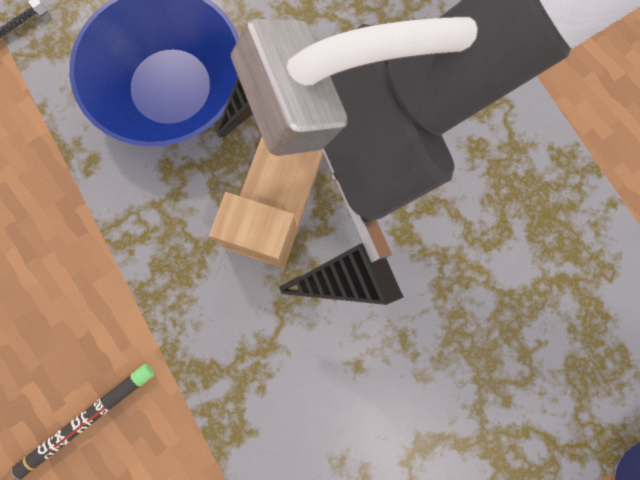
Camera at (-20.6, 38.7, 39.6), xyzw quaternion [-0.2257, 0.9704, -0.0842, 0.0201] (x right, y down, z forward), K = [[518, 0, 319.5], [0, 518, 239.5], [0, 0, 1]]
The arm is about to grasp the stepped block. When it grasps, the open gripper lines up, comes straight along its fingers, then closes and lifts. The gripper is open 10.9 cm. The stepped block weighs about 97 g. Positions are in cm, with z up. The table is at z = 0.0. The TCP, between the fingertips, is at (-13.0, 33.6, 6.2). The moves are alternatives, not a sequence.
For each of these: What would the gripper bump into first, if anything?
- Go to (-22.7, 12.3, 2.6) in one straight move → Nothing
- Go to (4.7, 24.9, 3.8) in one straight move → The stepped block
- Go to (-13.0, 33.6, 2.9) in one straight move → Nothing
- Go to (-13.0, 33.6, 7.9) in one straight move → Nothing
